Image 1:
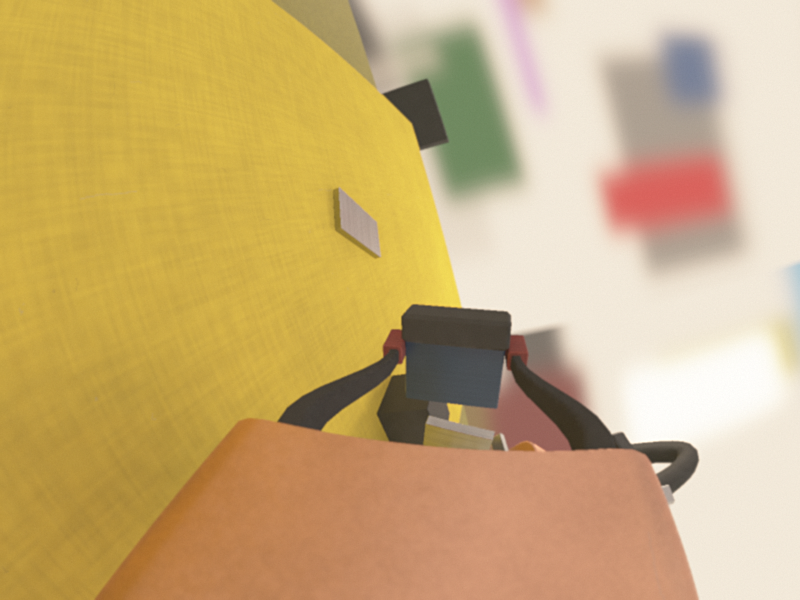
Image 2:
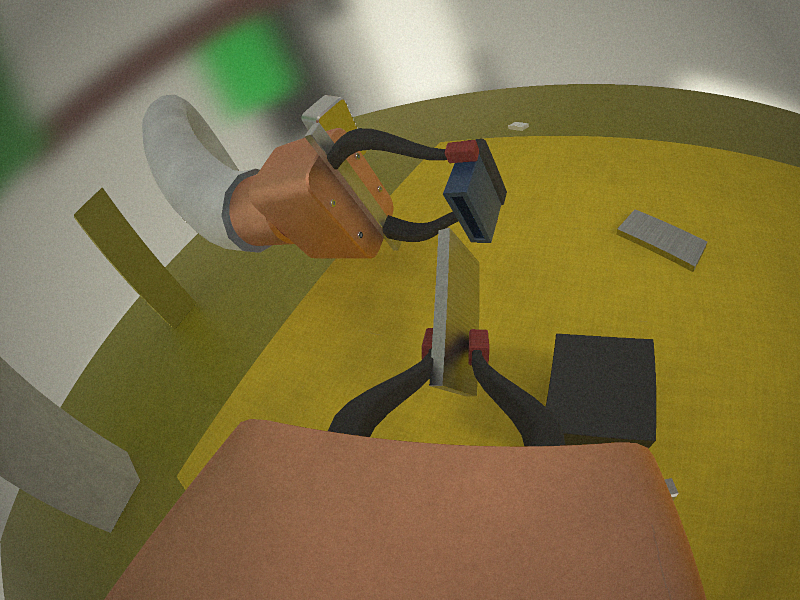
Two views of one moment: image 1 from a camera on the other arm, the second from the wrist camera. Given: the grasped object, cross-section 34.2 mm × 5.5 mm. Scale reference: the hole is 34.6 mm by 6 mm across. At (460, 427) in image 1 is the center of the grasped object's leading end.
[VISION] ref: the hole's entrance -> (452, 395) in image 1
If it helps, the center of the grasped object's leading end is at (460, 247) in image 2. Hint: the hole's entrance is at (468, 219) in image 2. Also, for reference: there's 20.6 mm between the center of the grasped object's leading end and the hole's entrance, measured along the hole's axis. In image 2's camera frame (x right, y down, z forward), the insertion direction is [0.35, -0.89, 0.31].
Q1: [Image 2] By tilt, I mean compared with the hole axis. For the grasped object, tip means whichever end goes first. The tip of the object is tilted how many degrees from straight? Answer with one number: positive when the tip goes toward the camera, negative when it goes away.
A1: -2°

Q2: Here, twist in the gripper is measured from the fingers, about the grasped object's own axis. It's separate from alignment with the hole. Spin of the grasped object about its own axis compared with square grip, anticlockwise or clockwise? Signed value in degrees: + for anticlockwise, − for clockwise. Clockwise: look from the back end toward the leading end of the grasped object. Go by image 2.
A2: 24

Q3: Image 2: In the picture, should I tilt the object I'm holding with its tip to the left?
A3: No

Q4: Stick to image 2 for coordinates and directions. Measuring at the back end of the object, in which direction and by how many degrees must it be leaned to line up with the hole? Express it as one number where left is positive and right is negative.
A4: +15°

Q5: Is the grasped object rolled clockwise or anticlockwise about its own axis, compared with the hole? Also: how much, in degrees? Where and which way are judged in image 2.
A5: anticlockwise, 3 deg

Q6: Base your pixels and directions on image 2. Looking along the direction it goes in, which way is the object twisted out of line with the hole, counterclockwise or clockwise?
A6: It's twisted 3° counterclockwise out of line.

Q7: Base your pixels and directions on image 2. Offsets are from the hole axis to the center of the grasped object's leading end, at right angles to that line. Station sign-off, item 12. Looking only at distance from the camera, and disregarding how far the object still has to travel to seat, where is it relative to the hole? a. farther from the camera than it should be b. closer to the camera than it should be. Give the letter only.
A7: b

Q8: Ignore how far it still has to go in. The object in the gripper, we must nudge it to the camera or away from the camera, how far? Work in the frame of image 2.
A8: Away from the camera, 5.4 mm.

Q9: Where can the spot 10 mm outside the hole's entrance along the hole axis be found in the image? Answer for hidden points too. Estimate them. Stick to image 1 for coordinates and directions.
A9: (451, 413)

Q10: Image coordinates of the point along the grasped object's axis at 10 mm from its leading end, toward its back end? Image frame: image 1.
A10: (457, 439)

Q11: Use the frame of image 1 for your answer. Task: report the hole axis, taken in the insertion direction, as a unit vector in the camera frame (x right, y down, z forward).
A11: [-0.02, -0.96, -0.29]

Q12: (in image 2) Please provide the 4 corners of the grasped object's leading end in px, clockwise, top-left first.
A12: (438, 230), (449, 227), (479, 261), (469, 263)

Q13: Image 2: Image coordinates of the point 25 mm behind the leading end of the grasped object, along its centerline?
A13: (459, 295)

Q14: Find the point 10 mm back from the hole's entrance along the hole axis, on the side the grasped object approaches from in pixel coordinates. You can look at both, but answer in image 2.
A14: (463, 234)

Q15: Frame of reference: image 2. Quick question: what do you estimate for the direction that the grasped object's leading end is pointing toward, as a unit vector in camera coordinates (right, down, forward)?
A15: [0.09, -0.93, 0.37]

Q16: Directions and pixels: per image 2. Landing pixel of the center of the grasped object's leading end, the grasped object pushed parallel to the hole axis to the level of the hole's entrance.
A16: (471, 214)

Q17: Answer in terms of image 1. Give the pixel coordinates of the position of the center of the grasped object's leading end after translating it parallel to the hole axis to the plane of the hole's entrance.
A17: (463, 393)

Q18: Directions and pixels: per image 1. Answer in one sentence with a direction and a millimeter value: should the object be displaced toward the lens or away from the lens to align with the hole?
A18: It should be displaced 2.5 mm toward the lens.

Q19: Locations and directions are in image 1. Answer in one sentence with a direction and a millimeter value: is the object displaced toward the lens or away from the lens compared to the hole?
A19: It is displaced 2.5 mm away from the lens.
